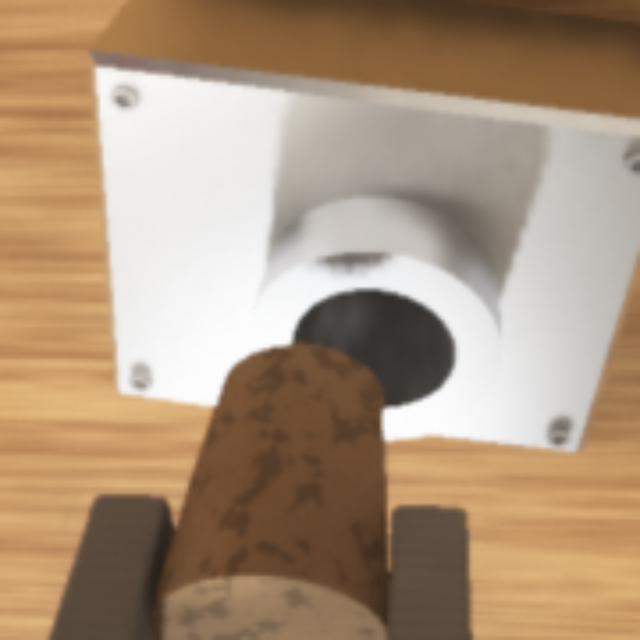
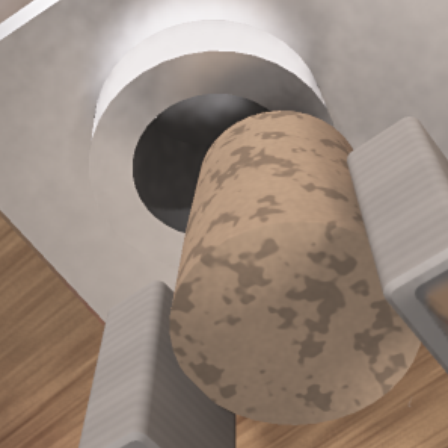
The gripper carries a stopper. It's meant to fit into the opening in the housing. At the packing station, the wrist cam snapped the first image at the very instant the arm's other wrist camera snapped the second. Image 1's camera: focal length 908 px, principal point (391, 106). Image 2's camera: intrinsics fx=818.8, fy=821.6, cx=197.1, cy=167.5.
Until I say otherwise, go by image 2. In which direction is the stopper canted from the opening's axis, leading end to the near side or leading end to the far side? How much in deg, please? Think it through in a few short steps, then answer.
Leading end at (279, 185)
20 mm back along its center line: (289, 273)
If it were straight, that would be at (303, 279)
The difference has a component of 7.8 px to the near side
At about 7.3 px/mm, that's 7.8 / 7.3 = 1.1 mm
Its rear end leans asin(1.1 / 20) = 3° that way, so its leading end points to the far side
Answer: Far side, 3°
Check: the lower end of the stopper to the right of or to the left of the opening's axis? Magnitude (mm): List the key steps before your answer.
Leading end at (279, 185), opening at (214, 169)
Gap along the axis ≈ 10.9 mm
Pushed straight in, it lands at (269, 146)
Its miss has a component of 58.3 px right
Scale that way ≈ 6.99 px/mm
Offset = 58.3 / 6.99 = 8.3 mm
Answer: Right, 8.3 mm
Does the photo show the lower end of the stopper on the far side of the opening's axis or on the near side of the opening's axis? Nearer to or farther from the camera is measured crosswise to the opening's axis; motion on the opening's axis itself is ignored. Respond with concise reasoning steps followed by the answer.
Image 2: leading end at (279, 185), opening at (214, 169)
Image 1: leading end at (302, 397), opening at (373, 351)
Let g be the gap along the axis, d the offset away from image 2's camera, and s the offset to the right in image 2
s ≈ 8.3 mm
In image 2 it looks 3.2 mm out along the axis: 0.5 g + 0.87 d - 0.06 s = 3.2
In image 1 it looks 6.8 mm out along the axis: 0.72 g - 0.64 d - 0.27 s = 6.8
Solving: g = 10.8 mm, d = -2.0 mm
Answer: Near side
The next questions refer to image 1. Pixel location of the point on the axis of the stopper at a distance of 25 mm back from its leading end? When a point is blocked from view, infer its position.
(275, 591)
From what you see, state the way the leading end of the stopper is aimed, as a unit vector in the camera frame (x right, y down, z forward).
[0.04, -0.58, 0.82]
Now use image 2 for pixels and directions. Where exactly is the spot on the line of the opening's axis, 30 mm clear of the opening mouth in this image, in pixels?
(231, 301)
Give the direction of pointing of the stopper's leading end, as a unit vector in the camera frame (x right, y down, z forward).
[0.04, -0.46, 0.89]
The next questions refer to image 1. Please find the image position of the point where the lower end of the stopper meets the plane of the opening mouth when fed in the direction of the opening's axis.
(314, 337)
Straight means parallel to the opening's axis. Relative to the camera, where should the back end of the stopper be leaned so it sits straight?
Toward the camera
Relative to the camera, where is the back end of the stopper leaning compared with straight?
Away from the camera
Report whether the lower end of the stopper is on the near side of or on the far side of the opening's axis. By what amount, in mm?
Near side, 1.0 mm
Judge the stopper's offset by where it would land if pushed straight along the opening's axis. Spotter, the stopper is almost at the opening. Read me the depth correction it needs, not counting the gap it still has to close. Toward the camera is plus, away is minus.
-1.0 mm
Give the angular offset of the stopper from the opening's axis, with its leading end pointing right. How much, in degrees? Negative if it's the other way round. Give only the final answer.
-3
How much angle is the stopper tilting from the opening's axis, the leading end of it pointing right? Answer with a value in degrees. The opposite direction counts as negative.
-3
